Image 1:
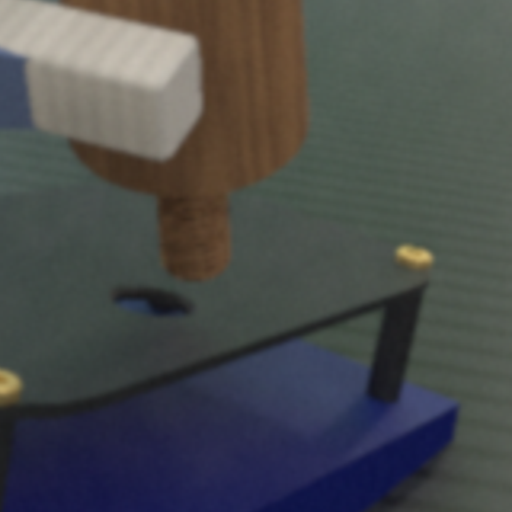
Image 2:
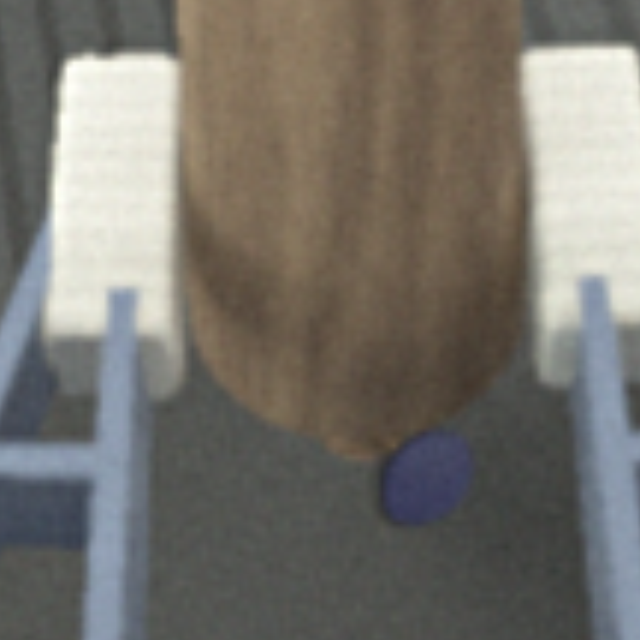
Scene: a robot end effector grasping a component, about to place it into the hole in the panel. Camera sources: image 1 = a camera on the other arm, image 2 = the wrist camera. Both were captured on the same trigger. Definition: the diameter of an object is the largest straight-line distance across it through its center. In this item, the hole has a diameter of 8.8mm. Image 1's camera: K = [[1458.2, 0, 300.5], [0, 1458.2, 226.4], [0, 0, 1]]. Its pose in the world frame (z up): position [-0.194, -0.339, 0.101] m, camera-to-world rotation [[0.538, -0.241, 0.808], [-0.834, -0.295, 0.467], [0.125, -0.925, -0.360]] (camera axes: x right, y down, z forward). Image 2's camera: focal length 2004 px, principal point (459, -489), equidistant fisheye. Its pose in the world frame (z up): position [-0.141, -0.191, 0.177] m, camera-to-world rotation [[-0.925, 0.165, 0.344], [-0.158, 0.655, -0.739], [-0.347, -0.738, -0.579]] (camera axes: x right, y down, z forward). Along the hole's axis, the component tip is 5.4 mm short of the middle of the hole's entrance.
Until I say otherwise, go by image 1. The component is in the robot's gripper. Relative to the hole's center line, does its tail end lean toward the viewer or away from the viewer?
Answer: Toward

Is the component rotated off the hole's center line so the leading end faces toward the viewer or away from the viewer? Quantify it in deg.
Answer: 27° away

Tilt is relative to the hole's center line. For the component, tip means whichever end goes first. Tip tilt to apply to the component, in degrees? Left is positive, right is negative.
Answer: +10°

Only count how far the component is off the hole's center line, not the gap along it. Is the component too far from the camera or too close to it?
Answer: Too far from the camera, by 1.2 mm.

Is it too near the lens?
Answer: No

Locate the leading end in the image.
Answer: (195, 259)

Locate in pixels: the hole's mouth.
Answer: (152, 301)

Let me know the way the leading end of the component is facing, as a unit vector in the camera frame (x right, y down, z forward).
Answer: [-0.01, 0.74, 0.67]

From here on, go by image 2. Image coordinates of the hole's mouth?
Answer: (421, 472)

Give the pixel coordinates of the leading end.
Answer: (361, 419)

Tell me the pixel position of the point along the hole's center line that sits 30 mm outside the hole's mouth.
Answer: (221, 307)

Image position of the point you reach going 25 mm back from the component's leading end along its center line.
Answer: (356, 255)

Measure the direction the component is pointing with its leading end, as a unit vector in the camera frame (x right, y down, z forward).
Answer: [-0.02, 0.81, 0.59]

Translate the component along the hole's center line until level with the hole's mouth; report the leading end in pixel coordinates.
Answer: (394, 445)

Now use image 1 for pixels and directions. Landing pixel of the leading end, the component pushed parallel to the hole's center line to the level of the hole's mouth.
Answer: (187, 304)

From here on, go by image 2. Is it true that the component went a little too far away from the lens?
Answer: Yes

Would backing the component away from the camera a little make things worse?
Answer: Yes
